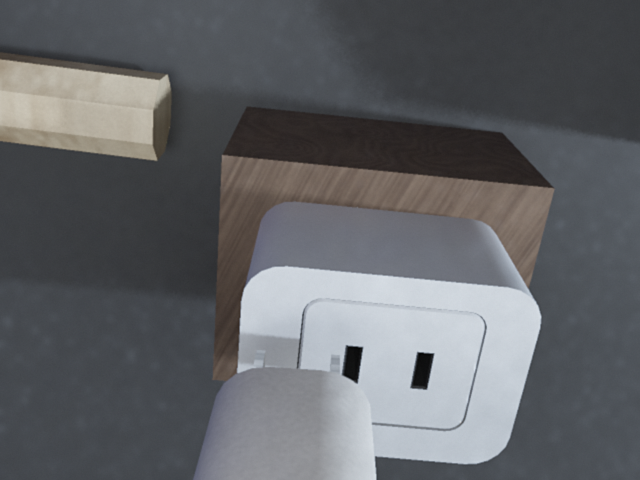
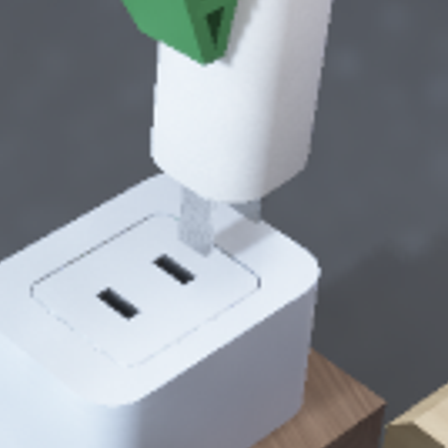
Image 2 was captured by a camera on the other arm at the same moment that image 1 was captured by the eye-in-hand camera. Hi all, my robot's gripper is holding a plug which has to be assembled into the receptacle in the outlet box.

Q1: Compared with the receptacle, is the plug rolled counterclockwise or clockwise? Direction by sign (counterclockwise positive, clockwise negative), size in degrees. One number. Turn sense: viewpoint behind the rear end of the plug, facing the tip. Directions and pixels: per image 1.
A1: 2
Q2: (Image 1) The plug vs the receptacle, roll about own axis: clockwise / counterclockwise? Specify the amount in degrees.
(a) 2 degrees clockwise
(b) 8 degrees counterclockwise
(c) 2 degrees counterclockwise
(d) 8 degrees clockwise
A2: c
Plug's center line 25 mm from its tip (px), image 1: (288, 468)
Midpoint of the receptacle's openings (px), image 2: (146, 286)
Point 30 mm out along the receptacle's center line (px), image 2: (153, 142)
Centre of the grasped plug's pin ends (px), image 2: (220, 231)
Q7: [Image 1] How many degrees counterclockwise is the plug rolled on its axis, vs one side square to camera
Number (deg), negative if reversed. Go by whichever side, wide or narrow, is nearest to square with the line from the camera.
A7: 2
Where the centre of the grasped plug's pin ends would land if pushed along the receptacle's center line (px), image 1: (298, 355)
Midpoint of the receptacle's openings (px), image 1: (387, 367)
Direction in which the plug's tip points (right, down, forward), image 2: [-0.06, 0.73, 0.68]
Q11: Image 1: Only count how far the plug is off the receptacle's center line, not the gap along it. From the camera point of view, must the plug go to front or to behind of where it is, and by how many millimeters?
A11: To behind, 3.2 mm
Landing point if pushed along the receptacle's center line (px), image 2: (219, 247)
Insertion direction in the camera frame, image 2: [-0.04, 0.74, 0.67]
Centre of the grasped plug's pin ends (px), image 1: (297, 366)
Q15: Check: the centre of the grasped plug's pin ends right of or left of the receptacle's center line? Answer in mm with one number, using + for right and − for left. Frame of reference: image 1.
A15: -15.8
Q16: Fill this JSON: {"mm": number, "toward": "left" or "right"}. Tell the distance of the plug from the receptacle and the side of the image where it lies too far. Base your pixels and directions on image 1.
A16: {"mm": 15.8, "toward": "left"}
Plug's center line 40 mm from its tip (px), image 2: (243, 36)
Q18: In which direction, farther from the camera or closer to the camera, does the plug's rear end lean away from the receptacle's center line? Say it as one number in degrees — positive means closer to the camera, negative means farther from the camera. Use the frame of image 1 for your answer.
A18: 2
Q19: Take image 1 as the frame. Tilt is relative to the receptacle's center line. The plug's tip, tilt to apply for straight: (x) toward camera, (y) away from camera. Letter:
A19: x
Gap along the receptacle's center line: 3.5 mm
